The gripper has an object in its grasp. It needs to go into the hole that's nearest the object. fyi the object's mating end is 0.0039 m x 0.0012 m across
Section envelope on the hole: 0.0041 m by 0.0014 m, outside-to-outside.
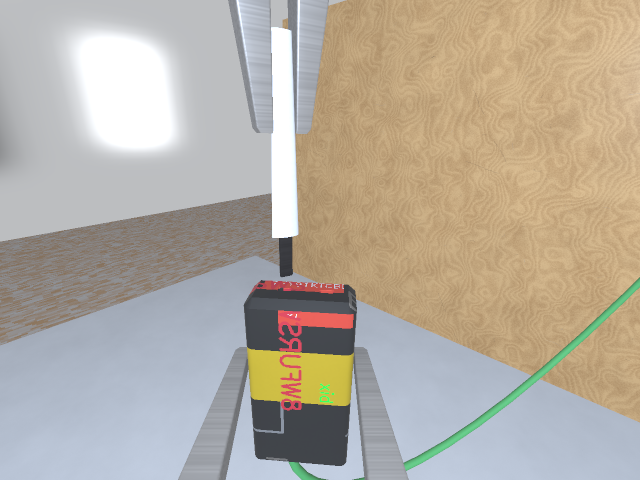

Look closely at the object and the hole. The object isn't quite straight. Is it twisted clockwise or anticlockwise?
anticlockwise
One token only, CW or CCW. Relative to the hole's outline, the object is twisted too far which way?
CCW
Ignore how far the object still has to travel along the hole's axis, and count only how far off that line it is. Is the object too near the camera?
No
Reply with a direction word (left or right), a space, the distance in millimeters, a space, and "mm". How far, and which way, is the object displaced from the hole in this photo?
right 0.6 mm
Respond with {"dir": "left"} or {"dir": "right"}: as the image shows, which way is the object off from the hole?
{"dir": "right"}
